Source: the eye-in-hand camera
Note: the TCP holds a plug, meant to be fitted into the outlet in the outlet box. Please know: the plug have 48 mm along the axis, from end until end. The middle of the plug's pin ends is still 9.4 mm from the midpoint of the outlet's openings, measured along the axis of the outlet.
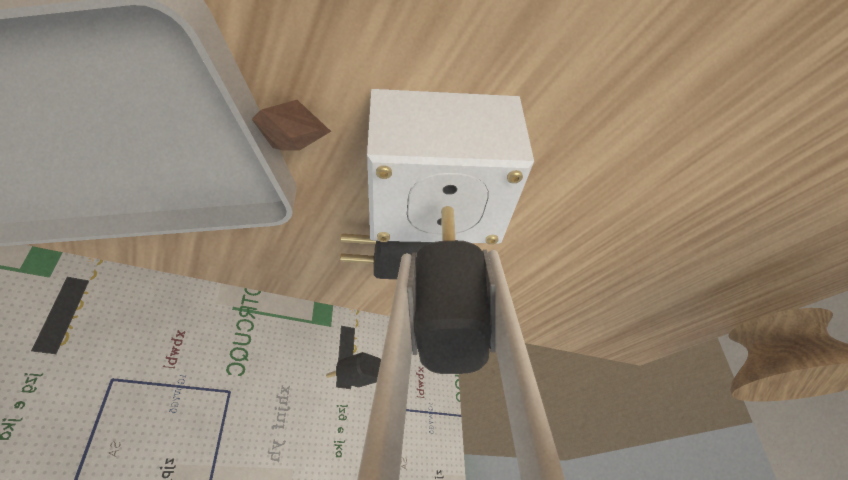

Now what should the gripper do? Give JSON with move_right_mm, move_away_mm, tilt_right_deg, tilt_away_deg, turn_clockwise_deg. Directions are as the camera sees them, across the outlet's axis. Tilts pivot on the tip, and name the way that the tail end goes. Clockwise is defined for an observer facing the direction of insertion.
{"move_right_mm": -0.1, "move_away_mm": -0.1, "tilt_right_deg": 1, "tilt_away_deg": 5, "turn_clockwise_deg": 9}
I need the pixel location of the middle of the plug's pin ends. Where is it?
[448, 227]
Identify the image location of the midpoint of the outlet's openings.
[446, 206]
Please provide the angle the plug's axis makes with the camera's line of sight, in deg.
49.8°
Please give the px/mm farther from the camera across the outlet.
1.7
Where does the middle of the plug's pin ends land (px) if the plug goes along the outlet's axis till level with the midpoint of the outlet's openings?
[446, 206]
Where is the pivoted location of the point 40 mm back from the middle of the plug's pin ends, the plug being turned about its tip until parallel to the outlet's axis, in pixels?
[455, 332]
